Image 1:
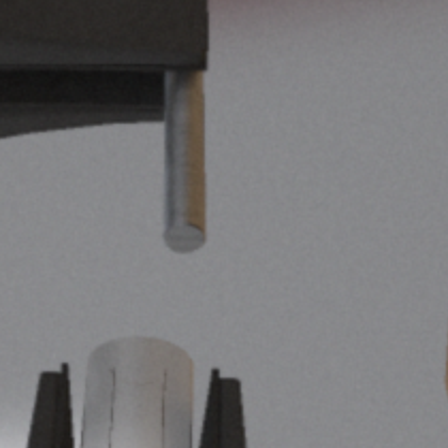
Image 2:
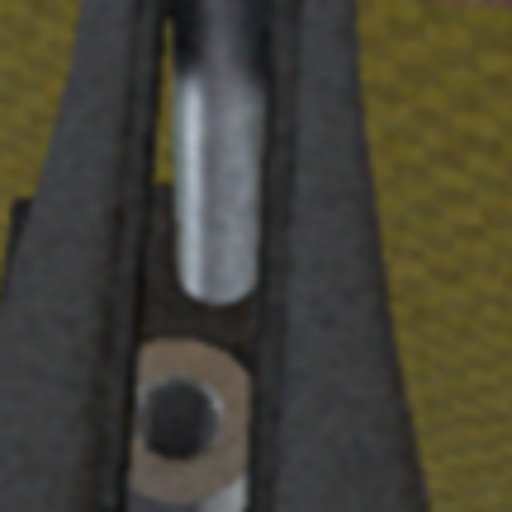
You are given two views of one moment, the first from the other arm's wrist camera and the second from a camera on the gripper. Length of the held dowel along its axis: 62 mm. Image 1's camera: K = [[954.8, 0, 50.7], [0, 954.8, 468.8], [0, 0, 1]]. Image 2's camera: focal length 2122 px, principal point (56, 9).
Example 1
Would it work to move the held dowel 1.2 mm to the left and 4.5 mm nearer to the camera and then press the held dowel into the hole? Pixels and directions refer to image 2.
Not yet. Tilt the held dowel's back end 3° to the right, pivoting on its tip. Then make that move, and guide it straight in.
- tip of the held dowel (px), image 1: (184, 239)
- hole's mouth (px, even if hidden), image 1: (139, 367)
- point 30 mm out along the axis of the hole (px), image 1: (148, 161)
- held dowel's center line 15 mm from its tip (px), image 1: (184, 148)
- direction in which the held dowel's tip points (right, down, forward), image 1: [-0.07, 0.86, -0.50]
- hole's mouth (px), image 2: (178, 419)
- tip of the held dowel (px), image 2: (218, 267)
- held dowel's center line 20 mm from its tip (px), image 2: (219, 125)
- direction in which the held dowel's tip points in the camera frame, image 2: [0.06, 0.49, 0.87]
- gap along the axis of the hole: 16.6 mm
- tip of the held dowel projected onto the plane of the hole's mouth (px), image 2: (204, 360)
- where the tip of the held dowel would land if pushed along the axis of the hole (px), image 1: (181, 361)
